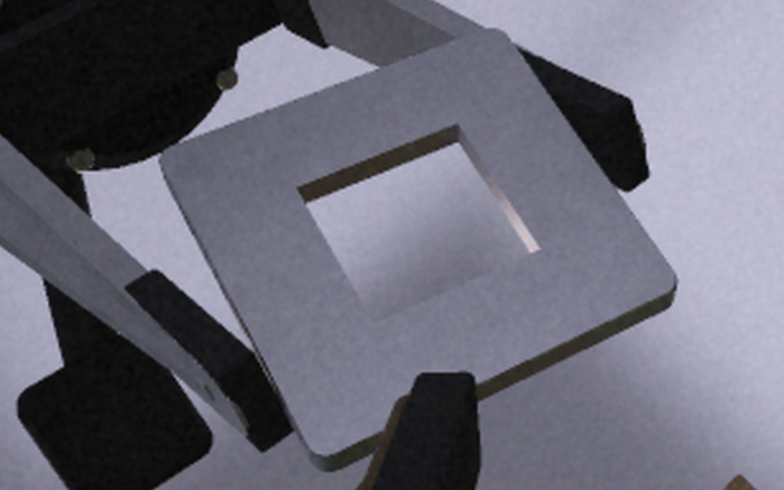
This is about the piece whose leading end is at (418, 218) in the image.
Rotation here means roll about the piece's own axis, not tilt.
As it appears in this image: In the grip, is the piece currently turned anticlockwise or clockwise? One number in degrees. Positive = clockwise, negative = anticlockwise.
+11.9
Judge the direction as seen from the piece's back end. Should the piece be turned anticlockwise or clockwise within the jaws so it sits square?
Clockwise
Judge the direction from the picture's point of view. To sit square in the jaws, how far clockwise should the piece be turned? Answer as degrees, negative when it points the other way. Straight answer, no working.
-11.9
